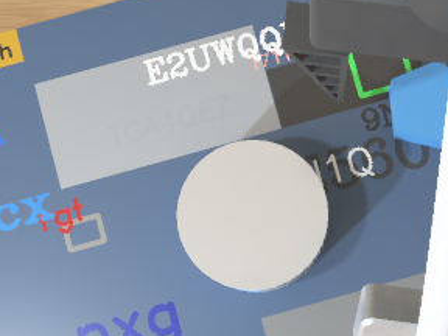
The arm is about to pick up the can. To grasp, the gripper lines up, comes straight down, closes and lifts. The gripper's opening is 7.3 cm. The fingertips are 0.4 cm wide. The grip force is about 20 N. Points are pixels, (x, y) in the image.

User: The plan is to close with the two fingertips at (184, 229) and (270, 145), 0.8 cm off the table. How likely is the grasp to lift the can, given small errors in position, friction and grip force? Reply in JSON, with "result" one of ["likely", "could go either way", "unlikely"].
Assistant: {"result": "could go either way"}
